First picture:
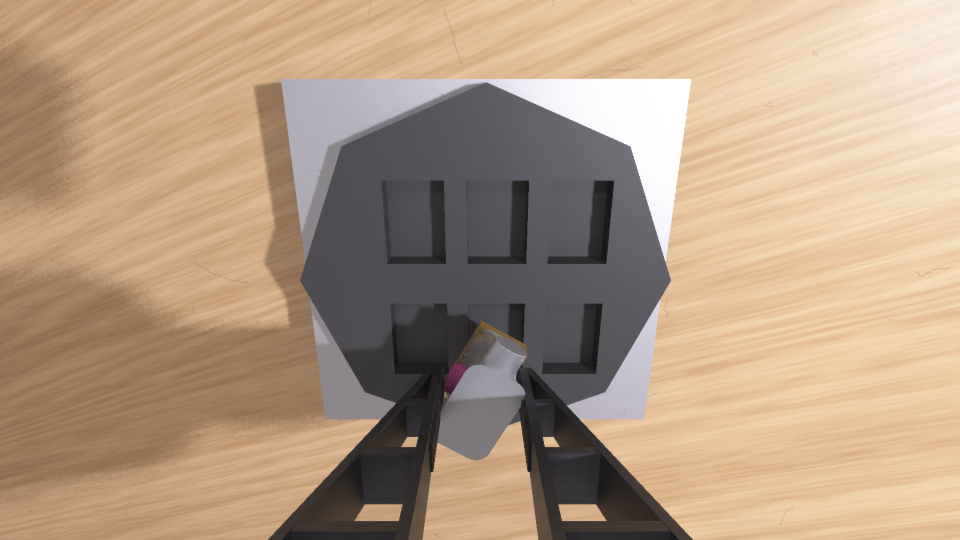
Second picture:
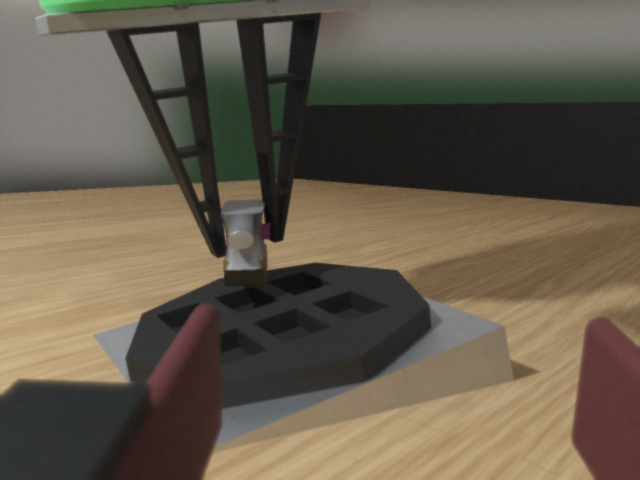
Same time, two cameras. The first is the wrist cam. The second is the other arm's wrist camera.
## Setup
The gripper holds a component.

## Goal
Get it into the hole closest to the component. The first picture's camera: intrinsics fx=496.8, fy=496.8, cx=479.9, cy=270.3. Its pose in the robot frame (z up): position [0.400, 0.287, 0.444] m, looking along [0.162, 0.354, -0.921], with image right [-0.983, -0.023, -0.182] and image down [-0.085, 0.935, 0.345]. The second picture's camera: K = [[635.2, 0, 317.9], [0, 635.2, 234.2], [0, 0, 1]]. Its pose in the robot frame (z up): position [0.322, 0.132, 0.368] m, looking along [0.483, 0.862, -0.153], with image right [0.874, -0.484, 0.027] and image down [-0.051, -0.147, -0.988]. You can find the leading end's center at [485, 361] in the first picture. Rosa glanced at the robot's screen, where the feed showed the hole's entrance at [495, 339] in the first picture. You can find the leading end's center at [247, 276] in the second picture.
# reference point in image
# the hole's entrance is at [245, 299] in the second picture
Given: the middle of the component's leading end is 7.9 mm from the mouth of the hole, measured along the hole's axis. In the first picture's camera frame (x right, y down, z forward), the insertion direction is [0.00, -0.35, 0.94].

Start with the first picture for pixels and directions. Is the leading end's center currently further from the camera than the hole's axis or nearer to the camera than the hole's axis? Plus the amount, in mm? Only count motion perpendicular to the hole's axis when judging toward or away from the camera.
3 mm further
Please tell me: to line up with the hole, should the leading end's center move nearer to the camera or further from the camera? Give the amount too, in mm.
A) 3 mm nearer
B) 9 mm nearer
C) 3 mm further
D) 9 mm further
A
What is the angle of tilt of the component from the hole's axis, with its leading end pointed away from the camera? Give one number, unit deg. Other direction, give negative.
4
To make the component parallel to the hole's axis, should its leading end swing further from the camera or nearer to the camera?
Nearer
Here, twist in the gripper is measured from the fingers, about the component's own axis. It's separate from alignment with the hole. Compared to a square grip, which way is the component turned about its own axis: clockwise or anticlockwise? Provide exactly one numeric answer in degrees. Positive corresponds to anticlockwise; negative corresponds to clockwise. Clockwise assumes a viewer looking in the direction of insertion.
-29
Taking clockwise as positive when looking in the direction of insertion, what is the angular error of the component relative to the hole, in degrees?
29°
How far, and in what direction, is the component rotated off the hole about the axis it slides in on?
29 degrees clockwise
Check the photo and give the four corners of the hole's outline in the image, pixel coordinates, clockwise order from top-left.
[467, 303], [524, 303], [522, 373], [468, 373]
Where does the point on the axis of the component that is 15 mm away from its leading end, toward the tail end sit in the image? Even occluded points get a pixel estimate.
[481, 385]
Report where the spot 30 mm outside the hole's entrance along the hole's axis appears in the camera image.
[499, 393]
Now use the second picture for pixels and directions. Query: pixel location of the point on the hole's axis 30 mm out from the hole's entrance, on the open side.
[233, 228]
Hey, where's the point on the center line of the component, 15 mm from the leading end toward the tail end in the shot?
[245, 241]
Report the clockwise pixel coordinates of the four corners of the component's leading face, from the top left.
[231, 269], [266, 267], [264, 285], [226, 286]
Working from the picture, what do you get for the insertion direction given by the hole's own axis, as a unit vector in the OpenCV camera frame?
[0.13, 0.96, 0.24]
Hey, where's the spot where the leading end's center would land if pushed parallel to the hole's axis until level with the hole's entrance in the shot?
[250, 294]
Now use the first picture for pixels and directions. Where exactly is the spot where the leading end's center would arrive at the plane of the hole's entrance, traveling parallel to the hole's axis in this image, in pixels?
[485, 348]
